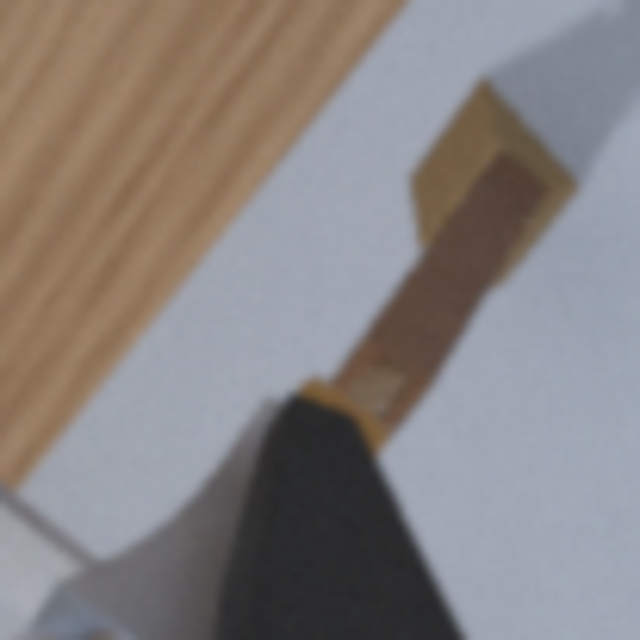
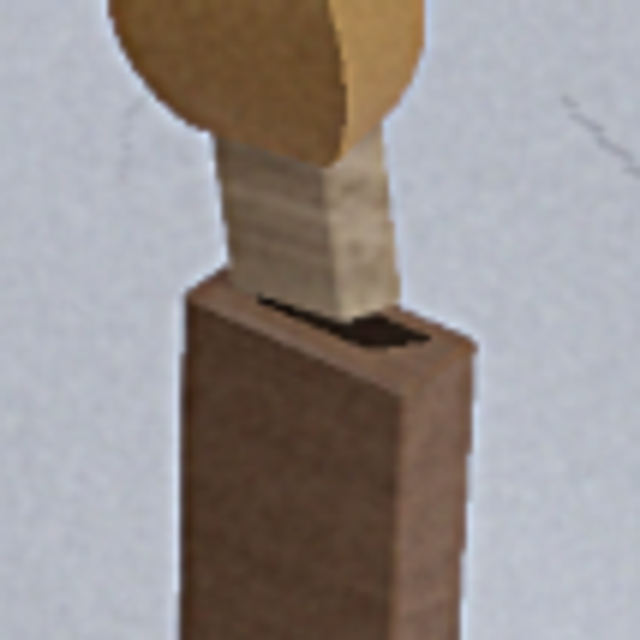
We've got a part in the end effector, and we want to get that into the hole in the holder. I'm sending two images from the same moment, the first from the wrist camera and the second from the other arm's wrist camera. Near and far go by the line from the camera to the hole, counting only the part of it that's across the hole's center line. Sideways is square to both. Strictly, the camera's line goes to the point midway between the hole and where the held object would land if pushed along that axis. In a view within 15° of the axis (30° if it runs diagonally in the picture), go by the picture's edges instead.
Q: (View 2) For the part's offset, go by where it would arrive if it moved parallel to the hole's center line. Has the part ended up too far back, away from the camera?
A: Yes
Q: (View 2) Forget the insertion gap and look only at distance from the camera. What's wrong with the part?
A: Too far from the camera.
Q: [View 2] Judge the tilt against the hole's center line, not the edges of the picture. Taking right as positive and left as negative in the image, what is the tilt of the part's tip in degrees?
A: 8°
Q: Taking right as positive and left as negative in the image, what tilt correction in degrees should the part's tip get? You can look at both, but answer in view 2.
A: -8°
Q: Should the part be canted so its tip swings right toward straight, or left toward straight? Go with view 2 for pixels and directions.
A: Left
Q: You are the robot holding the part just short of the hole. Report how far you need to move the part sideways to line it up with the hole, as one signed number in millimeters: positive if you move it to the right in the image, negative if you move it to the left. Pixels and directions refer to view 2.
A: +1 mm
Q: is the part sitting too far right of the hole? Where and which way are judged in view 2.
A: no
